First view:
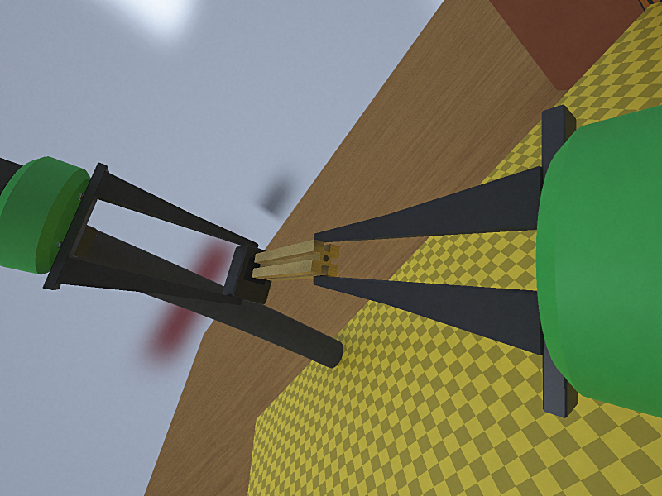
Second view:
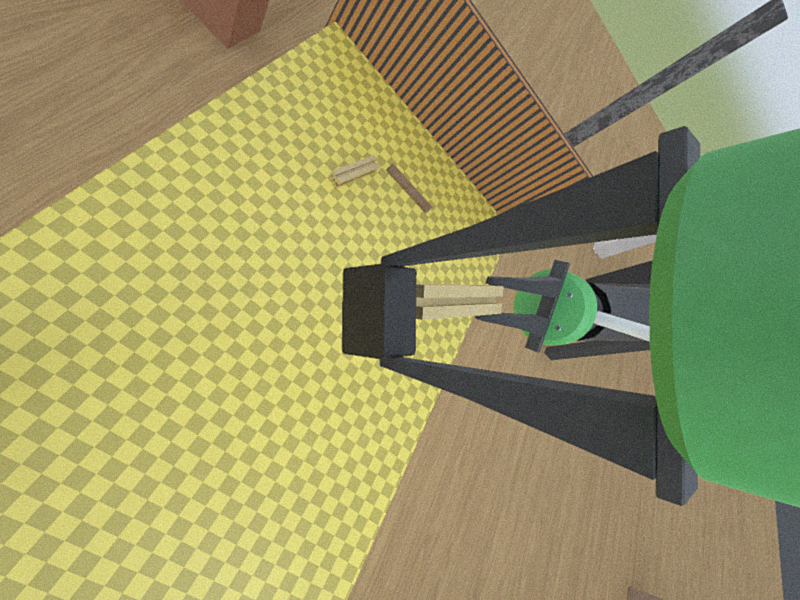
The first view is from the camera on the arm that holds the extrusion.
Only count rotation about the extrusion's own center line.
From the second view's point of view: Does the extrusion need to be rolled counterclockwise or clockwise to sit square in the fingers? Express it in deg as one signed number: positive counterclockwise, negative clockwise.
-11

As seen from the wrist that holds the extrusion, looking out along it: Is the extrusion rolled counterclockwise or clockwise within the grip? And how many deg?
clockwise, 11 deg

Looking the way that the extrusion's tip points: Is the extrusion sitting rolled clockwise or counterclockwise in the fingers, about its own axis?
clockwise

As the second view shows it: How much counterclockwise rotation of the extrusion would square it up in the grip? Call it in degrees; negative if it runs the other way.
-11
